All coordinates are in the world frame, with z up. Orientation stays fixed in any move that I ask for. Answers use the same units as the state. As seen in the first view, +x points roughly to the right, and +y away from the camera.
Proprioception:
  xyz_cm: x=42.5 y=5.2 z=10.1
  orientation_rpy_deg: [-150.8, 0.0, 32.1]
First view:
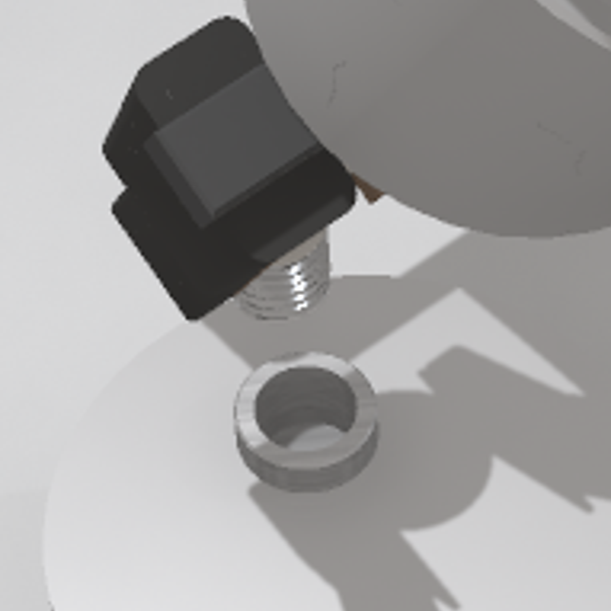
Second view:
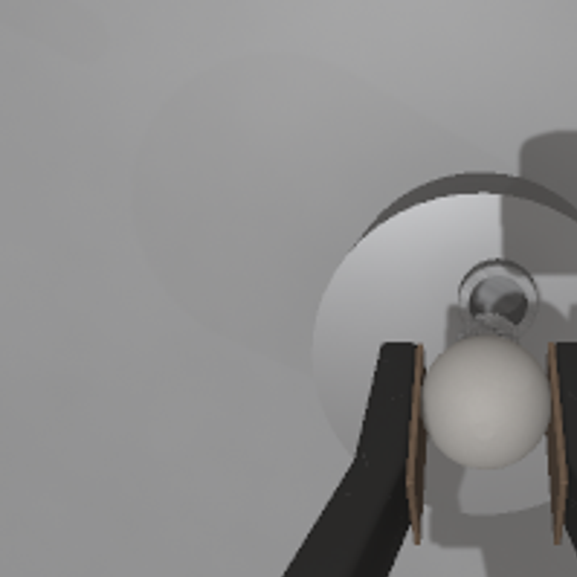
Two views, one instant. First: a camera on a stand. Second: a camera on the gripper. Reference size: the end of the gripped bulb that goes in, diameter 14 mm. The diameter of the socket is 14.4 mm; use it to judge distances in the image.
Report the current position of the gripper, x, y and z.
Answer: x=42.5 y=5.2 z=10.1

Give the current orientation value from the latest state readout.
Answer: [-150.8, 0.0, 32.1]

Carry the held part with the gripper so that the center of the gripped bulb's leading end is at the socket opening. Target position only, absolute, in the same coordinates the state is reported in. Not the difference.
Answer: x=42.7 y=5.3 z=7.0

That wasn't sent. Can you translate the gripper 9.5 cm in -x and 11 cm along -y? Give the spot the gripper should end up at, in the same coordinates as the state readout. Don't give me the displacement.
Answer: x=33.0 y=-5.8 z=10.1
